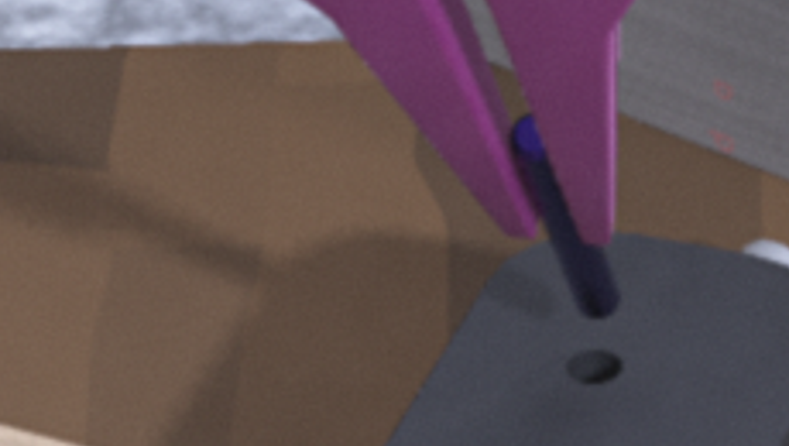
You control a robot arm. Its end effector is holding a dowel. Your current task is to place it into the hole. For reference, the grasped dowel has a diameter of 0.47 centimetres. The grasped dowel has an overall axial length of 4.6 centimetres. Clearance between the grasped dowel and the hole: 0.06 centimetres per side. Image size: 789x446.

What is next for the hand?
Swing the dowel's upper end 6° right and 34° away from the camera, pivoting on its tip. Shift the dowel 0.7 mm left and 1.3 mm toward the camera. Then push it straight in.
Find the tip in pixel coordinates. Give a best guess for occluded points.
(598, 299)
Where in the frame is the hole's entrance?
(594, 367)
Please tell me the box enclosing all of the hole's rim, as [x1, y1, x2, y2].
[565, 349, 623, 384]
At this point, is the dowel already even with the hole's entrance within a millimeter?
no
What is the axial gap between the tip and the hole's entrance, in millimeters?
7.5
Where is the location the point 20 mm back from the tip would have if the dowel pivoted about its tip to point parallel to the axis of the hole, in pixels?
(590, 134)
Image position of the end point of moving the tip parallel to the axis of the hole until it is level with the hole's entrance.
(600, 359)
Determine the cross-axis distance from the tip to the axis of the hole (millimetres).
1.5
